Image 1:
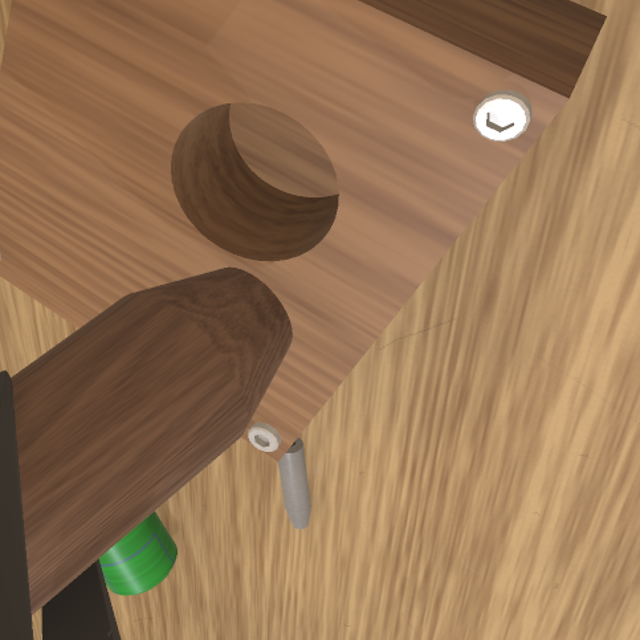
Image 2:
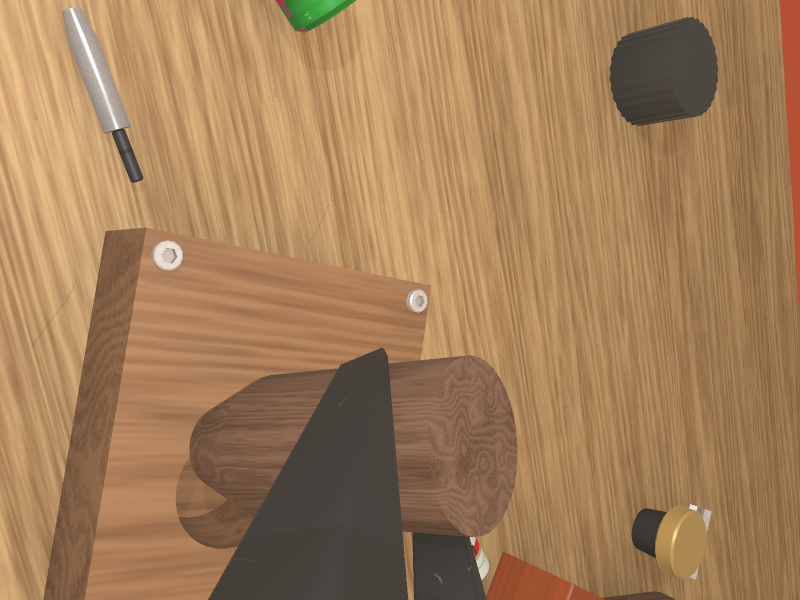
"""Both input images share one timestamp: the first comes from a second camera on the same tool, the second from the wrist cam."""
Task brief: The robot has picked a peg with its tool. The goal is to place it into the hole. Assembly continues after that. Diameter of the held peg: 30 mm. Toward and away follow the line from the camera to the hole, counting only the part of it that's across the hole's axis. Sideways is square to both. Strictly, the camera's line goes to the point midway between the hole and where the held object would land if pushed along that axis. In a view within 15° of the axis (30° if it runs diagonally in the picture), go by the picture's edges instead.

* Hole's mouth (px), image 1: (249, 186)
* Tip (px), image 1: (250, 311)
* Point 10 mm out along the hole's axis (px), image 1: (225, 213)
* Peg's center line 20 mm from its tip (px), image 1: (168, 375)
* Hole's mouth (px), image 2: (236, 486)
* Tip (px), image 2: (222, 446)
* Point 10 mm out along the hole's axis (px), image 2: (254, 497)
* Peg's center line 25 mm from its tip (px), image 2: (301, 445)
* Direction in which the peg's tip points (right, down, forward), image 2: [-0.80, 0.14, 0.58]
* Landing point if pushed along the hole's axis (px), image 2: (199, 434)
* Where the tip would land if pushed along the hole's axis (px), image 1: (281, 271)
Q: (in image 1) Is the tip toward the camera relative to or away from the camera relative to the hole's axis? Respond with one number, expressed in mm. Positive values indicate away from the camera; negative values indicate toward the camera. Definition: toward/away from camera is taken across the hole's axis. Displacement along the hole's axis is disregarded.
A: 11.0
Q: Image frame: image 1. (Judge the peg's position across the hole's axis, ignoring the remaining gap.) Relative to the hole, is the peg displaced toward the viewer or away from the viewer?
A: Away from the viewer
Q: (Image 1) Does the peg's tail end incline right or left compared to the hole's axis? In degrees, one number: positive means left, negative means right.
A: 11.6
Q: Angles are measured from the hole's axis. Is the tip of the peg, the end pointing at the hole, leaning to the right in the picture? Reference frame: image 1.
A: Yes
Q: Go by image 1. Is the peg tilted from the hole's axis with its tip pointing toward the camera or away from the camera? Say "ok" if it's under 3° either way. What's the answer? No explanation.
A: Toward
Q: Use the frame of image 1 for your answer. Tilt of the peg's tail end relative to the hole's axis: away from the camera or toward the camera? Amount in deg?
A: 15.0° away
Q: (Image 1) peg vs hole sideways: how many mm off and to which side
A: 13.9 mm, right
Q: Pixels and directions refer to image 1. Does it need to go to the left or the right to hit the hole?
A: left
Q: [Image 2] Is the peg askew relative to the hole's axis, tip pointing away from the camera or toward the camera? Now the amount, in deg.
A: 6.8° toward
